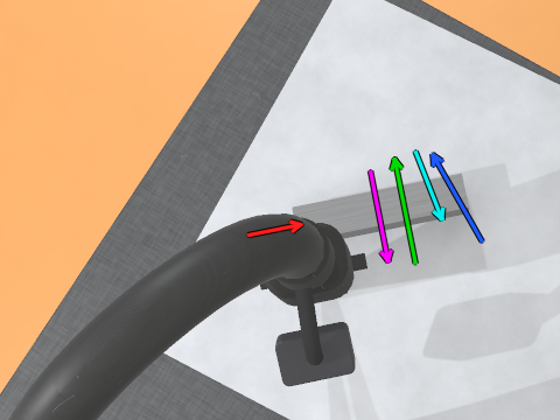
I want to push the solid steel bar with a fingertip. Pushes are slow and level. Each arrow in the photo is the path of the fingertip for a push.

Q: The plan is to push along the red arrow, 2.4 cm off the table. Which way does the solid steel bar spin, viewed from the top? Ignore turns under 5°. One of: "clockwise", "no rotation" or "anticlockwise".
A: no rotation
